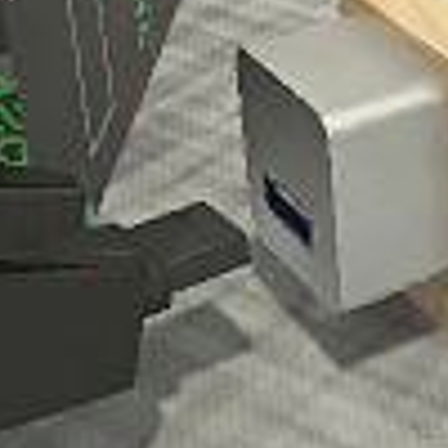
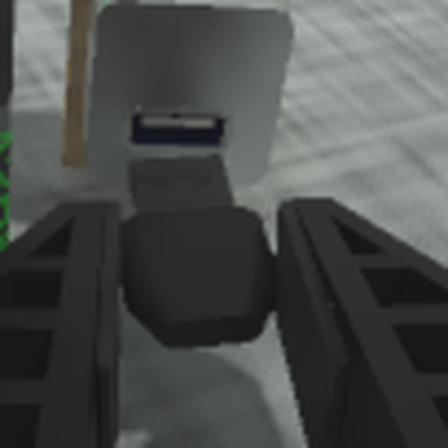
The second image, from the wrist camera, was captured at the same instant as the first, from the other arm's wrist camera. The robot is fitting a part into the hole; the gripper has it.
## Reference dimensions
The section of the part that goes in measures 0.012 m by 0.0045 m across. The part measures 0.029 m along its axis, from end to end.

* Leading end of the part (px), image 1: (226, 230)
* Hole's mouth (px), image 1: (288, 211)
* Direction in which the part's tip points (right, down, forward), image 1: [0.85, -0.27, 0.45]
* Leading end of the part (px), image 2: (175, 169)
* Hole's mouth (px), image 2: (177, 130)
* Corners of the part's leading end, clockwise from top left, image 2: (129, 159), (221, 152), (219, 180), (129, 186)
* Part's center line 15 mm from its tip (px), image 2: (192, 245)
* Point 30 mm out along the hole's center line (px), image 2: (198, 282)
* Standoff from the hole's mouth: 8.2 mm
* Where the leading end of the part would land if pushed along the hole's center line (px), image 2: (170, 133)
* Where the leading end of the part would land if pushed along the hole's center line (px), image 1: (284, 210)
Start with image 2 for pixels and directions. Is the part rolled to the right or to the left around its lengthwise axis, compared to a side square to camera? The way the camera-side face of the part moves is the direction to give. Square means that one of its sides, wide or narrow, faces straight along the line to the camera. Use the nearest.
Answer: Right
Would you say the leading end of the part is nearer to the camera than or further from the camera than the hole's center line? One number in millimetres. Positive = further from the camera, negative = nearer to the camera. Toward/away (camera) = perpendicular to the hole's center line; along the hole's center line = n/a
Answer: +0.3
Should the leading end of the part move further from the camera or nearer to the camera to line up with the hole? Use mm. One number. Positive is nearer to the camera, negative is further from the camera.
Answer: +0.3
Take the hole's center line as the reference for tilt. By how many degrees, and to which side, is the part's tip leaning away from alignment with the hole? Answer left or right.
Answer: 3 degrees, left
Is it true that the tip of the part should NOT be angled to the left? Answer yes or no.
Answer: yes
